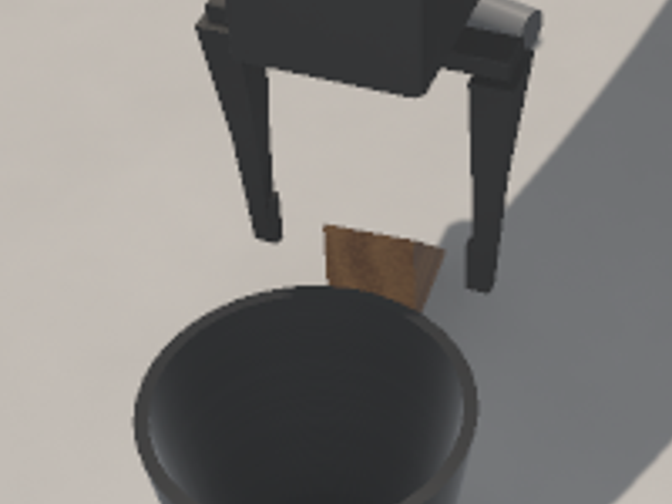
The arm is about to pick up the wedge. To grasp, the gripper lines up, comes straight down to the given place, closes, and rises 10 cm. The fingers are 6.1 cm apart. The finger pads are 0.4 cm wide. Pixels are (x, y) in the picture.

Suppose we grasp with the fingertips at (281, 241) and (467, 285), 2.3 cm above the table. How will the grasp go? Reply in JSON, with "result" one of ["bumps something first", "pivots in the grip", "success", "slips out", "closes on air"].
{"result": "success"}
